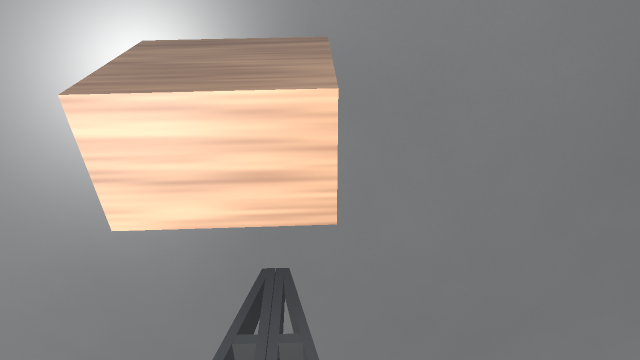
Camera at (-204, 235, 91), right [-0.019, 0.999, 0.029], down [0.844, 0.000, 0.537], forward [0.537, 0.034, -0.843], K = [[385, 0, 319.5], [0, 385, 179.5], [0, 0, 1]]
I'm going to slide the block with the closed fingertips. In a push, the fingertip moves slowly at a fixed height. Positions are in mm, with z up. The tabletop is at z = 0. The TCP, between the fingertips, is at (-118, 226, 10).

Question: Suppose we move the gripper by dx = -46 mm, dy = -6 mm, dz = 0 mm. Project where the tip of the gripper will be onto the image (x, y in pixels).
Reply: (241, 137)

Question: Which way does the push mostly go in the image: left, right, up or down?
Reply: up

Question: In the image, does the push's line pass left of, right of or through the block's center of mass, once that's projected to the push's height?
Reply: Through it

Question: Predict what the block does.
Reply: It slides along with almost no turn.
